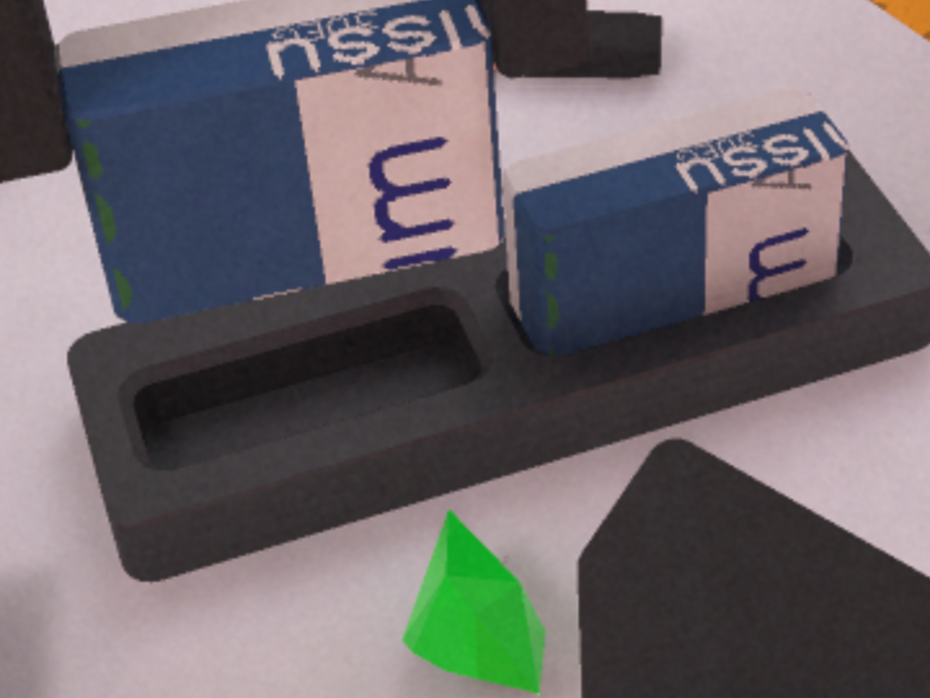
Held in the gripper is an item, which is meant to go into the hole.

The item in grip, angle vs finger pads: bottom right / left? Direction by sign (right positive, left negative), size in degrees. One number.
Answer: 0
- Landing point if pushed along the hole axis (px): (338, 456)
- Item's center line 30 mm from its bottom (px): (276, 69)
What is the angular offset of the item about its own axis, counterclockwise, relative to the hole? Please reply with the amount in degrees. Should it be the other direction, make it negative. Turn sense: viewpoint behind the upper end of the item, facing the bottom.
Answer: -5
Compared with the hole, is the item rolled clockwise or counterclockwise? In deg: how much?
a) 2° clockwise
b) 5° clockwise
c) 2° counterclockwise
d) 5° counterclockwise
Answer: b
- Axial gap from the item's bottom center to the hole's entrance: 43 mm
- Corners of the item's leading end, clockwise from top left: (109, 243), (474, 169), (504, 247), (122, 327)
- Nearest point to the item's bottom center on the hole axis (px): (270, 165)
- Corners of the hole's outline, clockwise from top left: (126, 381), (449, 290), (487, 369), (151, 466)
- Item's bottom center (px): (305, 245)
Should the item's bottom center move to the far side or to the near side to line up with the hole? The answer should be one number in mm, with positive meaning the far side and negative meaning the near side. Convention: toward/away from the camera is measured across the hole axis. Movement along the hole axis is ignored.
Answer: 18
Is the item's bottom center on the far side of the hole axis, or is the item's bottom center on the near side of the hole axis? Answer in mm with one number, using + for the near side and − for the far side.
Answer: 18
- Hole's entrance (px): (306, 375)
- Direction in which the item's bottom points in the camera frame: [0.05, 0.74, 0.67]
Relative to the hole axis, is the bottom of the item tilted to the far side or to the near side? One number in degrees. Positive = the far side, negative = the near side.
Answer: 0
